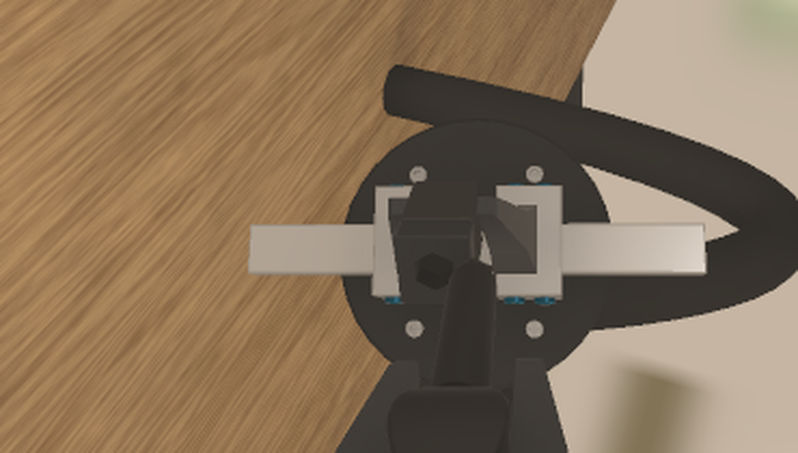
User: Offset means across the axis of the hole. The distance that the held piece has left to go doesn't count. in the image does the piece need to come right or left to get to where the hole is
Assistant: left
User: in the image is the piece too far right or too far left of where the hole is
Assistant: too far right
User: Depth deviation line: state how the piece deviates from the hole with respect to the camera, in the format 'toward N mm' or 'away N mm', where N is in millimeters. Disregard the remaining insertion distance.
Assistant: toward 2 mm
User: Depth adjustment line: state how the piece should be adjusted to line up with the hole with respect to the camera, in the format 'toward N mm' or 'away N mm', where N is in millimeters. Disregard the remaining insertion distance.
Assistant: away 2 mm
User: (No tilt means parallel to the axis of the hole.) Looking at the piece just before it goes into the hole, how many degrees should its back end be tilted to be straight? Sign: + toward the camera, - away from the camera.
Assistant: -4°
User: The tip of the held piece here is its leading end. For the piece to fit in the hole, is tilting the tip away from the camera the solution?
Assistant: No
